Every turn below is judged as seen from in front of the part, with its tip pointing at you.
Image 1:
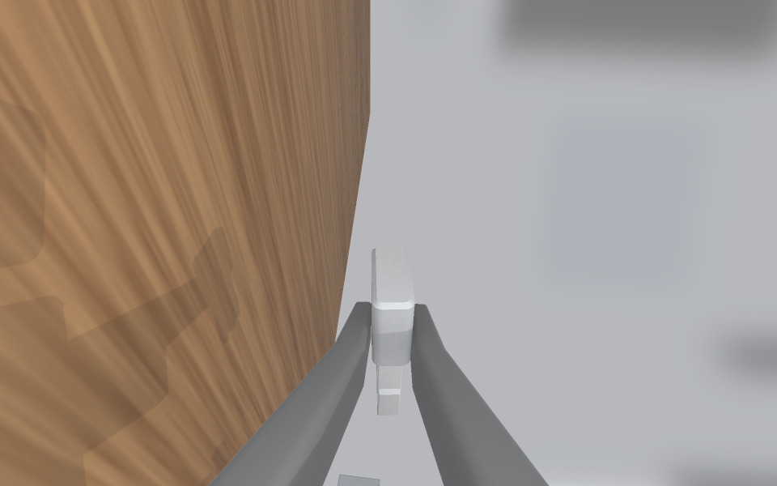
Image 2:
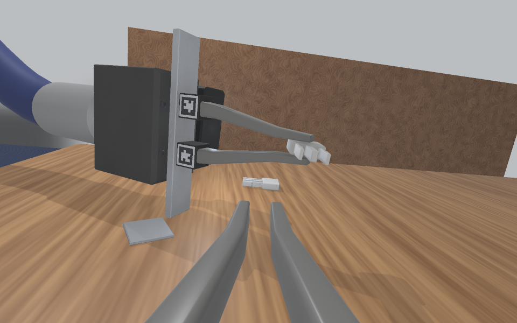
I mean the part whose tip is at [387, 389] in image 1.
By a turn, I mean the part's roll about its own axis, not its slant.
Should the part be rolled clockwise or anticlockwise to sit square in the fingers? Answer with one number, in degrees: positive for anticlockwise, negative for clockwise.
4

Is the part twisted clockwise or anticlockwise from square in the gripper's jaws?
Clockwise
